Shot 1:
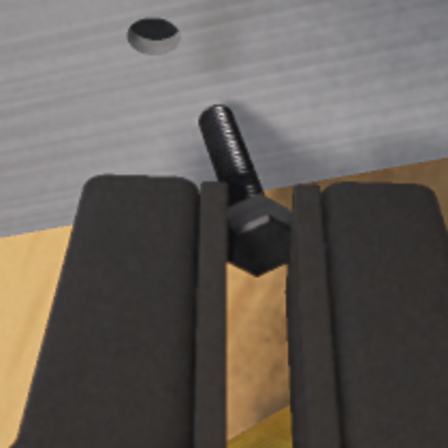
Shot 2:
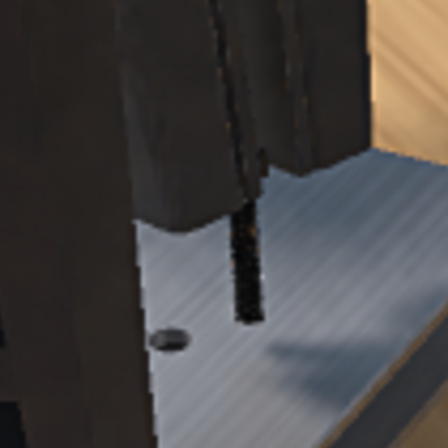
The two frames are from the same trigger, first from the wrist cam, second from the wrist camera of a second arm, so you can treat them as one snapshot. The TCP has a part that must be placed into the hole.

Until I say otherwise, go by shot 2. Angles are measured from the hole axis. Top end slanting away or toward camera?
away
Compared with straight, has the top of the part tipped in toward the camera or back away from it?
It has tipped 20 degrees back away from the camera.
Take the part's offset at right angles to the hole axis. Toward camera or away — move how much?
1.8 mm away from the camera.
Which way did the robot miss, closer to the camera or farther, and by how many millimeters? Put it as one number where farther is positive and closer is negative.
-1.8 mm
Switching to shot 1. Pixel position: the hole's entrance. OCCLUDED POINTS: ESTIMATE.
[153, 36]
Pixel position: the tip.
[215, 119]
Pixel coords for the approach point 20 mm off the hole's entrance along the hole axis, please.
[137, 250]
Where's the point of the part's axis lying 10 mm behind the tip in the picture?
[243, 194]
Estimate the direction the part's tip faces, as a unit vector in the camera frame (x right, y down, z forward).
[-0.18, -0.41, 0.90]
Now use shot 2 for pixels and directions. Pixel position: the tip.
[249, 321]
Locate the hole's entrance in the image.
[170, 340]
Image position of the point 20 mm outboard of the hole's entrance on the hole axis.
[152, 155]
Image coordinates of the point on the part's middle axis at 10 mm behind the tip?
[242, 216]
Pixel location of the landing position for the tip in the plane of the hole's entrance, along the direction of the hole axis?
[251, 345]
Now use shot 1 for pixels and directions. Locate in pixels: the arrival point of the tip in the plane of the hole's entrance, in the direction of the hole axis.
[216, 92]
